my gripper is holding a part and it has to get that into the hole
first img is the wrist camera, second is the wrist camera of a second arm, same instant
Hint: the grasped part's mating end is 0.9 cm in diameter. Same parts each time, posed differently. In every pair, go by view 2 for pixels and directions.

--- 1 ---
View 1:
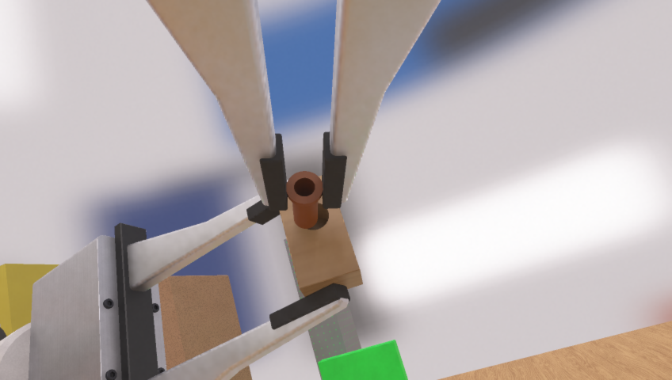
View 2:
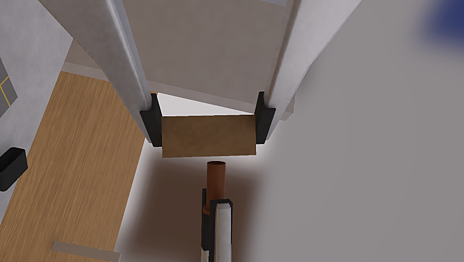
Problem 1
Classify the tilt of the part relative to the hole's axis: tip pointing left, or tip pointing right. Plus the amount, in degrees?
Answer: 3° right
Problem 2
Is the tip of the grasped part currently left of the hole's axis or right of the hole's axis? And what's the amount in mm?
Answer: 1.3 mm left
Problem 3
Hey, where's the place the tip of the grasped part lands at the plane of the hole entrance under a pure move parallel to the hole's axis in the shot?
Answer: (216,155)
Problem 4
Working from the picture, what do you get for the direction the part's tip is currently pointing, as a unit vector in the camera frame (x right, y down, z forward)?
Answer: [0.03, -0.99, -0.12]

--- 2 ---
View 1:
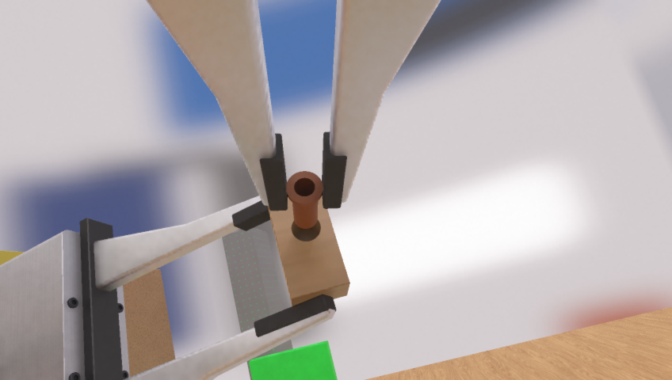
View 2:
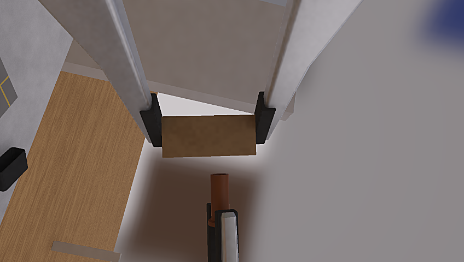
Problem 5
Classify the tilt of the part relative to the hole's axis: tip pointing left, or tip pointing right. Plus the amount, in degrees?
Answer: 0°
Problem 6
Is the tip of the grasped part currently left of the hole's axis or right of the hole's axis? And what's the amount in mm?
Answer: 0.0 mm
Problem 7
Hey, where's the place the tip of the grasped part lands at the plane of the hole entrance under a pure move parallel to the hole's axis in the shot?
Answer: (218,154)
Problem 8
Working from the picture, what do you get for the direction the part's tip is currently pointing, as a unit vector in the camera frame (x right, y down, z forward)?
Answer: [-0.03, -1.00, 0.02]

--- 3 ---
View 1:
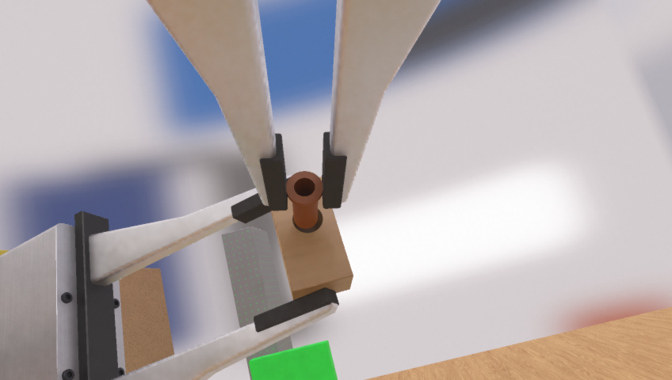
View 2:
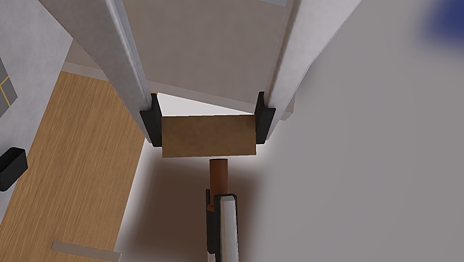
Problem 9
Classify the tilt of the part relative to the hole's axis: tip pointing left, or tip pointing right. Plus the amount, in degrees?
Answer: 0°
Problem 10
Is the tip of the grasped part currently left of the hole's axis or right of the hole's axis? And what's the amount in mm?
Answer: 0.3 mm left
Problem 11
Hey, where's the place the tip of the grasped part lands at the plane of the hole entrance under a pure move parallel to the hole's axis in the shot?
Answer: (218,155)
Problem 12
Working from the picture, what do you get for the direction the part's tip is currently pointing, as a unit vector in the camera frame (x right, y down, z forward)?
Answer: [-0.03, -1.00, 0.02]
